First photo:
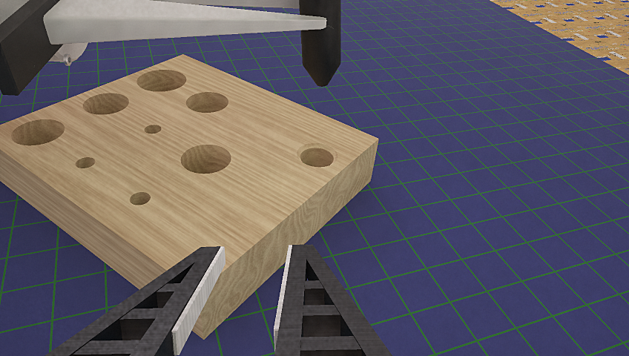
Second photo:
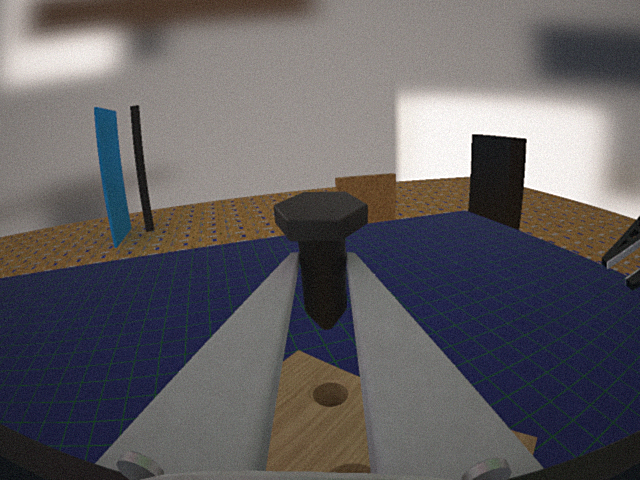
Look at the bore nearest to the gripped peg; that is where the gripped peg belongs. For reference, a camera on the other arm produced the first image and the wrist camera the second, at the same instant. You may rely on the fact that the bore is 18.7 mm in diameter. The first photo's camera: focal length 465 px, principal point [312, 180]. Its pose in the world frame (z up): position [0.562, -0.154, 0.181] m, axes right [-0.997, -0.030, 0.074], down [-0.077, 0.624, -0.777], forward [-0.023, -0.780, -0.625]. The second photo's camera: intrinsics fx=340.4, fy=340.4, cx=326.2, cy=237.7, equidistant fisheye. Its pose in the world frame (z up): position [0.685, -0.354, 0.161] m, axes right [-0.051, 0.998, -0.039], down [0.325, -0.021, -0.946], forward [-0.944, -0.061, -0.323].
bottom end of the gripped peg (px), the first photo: [322, 83]
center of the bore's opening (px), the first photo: [317, 154]
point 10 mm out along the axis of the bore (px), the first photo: [318, 139]
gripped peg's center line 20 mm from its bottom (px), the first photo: [321, 44]
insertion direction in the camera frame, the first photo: [-0.07, 0.78, 0.62]
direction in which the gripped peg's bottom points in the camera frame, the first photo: [0.04, 0.78, 0.62]
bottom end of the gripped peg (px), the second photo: [326, 325]
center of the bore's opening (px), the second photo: [330, 391]
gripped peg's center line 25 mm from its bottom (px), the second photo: [324, 279]
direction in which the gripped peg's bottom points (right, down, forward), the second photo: [0.05, 0.90, 0.43]
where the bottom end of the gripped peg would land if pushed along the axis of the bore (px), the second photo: [330, 392]
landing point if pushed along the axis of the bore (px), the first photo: [315, 154]
